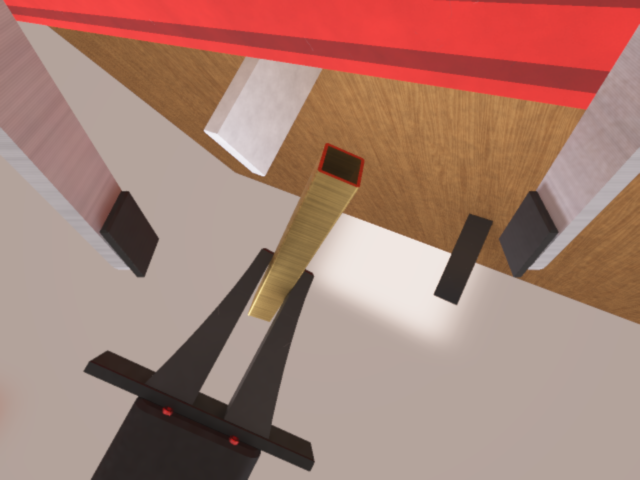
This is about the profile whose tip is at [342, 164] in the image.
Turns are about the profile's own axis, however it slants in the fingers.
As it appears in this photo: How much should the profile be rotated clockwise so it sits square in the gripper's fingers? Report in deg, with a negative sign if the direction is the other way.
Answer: +8
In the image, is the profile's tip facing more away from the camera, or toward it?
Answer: Toward
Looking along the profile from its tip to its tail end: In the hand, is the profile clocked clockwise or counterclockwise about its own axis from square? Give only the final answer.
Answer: Counterclockwise
